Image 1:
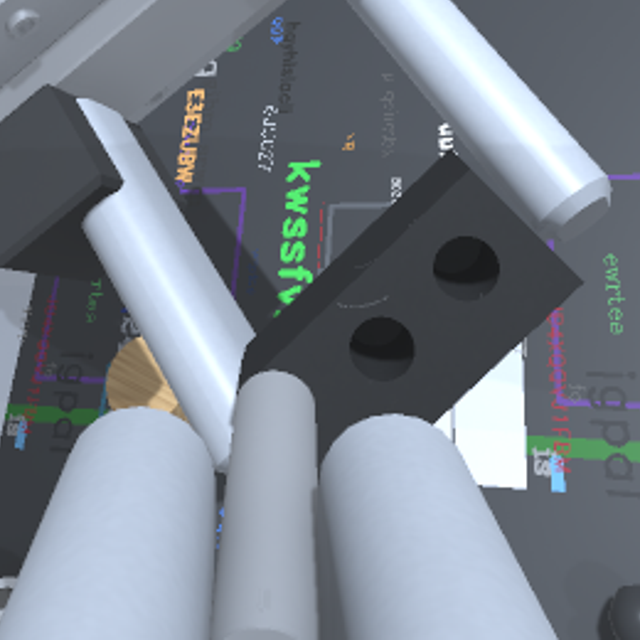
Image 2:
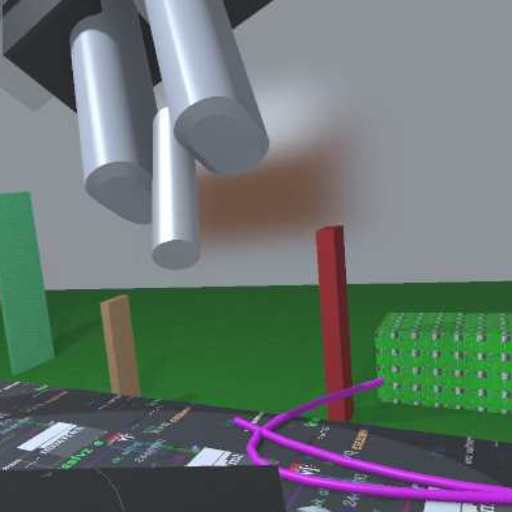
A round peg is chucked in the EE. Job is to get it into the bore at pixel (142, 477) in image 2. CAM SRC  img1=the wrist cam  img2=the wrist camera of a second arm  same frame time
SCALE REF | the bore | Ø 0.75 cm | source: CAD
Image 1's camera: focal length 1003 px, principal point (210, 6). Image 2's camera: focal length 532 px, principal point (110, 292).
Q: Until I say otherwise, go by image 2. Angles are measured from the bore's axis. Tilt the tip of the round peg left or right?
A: Right

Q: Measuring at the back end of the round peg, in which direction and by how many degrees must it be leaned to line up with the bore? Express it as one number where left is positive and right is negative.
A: +4°

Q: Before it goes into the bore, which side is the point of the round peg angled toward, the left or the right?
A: It's angled toward the left.

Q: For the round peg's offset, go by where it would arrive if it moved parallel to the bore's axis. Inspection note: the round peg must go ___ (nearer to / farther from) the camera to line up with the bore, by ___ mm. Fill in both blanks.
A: Farther from, 10.0 mm

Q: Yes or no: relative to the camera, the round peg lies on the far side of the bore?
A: No

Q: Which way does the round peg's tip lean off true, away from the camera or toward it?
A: Toward

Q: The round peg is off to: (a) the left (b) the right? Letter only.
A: b
